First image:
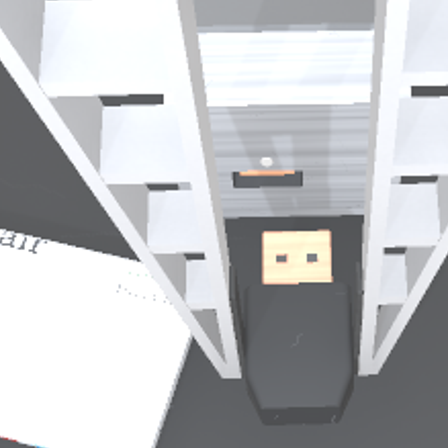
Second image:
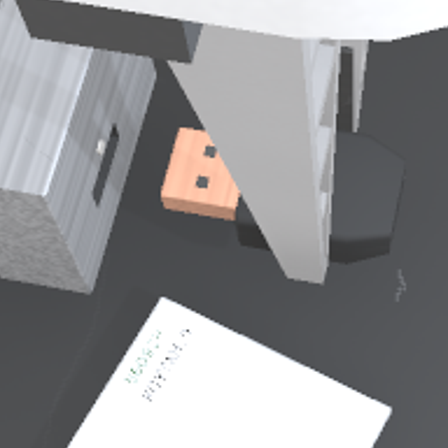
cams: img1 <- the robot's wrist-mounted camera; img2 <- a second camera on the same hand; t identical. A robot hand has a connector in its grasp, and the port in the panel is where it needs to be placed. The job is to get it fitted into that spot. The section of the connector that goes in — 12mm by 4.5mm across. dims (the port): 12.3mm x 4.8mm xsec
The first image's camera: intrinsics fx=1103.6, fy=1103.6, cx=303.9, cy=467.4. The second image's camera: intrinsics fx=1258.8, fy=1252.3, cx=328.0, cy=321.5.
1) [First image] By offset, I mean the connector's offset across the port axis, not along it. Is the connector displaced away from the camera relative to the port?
Yes
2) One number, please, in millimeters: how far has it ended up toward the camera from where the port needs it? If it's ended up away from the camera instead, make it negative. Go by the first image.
-6.6 mm
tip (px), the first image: (296, 237)
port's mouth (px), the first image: (267, 179)
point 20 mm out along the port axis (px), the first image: (269, 278)
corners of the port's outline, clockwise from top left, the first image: (231, 171), (302, 170), (302, 186), (233, 188)
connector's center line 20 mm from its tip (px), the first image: (298, 337)
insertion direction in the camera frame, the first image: [-0.02, -0.93, 0.36]
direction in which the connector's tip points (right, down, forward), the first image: [-0.02, -0.93, 0.36]
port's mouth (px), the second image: (106, 165)
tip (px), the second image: (171, 167)
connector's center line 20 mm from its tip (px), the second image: (300, 189)
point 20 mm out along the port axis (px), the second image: (239, 188)
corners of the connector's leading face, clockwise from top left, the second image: (179, 126), (182, 140), (163, 208), (159, 195)
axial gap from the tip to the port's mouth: 7.7 mm
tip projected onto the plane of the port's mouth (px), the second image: (122, 158)
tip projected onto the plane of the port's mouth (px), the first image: (295, 201)
